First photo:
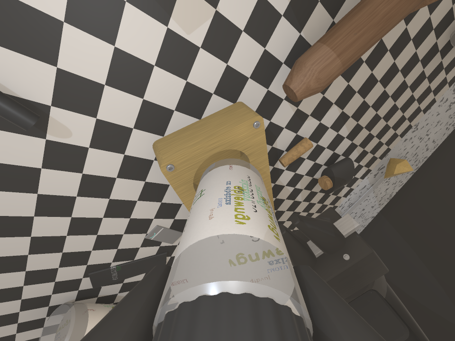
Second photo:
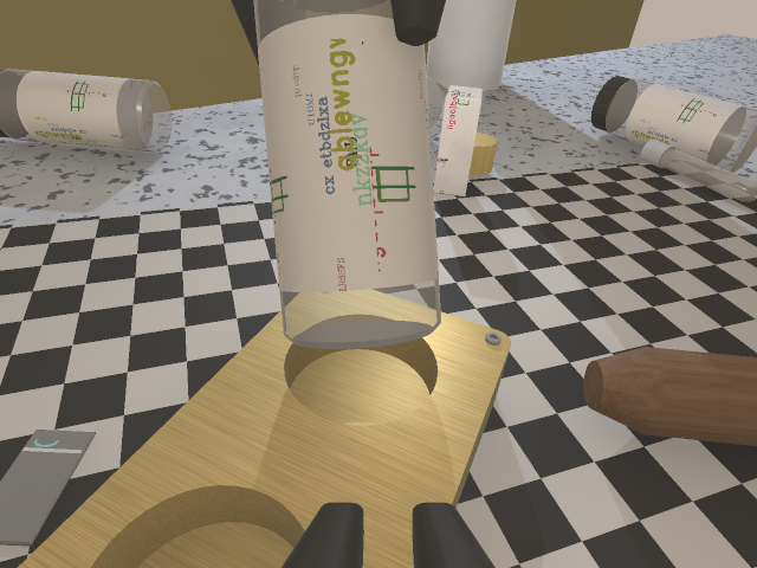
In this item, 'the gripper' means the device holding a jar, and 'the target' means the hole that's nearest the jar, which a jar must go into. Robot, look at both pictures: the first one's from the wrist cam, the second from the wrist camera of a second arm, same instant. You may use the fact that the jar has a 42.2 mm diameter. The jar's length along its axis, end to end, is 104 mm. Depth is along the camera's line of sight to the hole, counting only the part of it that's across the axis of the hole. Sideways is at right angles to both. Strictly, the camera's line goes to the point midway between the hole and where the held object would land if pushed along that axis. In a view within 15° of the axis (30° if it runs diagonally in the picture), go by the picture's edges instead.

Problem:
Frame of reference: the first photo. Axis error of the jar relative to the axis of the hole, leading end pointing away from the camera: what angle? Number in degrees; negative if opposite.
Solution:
29
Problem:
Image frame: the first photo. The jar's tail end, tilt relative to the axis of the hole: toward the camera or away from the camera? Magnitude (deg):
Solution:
Toward, 29°
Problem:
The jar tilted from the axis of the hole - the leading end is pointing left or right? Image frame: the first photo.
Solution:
Right
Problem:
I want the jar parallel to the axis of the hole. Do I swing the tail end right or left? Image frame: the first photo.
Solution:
Right
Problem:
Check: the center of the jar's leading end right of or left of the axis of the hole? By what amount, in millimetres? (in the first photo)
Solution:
Right, 0.3 mm
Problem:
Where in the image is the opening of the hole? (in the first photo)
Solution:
[223, 176]
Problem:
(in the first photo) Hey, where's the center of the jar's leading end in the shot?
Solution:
[231, 187]
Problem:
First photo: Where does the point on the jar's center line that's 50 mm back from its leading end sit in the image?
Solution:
[231, 238]
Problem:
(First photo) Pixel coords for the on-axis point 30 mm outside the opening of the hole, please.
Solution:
[243, 206]
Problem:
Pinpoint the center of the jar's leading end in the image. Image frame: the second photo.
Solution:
[363, 332]
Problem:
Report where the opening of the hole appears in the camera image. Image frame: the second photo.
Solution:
[361, 363]
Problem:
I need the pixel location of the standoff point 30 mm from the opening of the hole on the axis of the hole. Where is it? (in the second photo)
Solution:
[365, 277]
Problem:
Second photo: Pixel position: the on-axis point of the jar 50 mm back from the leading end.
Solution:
[349, 144]
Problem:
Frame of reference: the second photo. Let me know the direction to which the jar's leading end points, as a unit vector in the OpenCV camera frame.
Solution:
[0.07, 0.99, 0.09]
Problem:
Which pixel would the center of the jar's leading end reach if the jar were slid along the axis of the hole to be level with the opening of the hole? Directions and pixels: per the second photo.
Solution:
[361, 364]
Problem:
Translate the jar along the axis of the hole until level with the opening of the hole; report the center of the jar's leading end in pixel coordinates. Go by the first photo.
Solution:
[223, 176]
